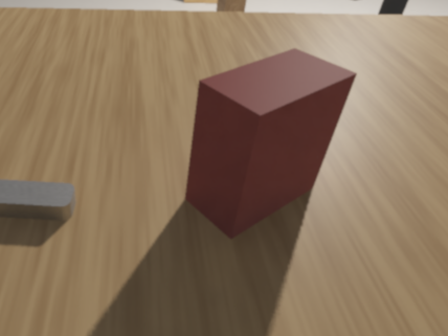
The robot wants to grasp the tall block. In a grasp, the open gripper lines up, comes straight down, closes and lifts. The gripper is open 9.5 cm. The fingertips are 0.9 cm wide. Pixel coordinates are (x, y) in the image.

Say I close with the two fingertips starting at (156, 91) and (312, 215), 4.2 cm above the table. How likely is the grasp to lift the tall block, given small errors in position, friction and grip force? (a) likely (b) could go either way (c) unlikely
a
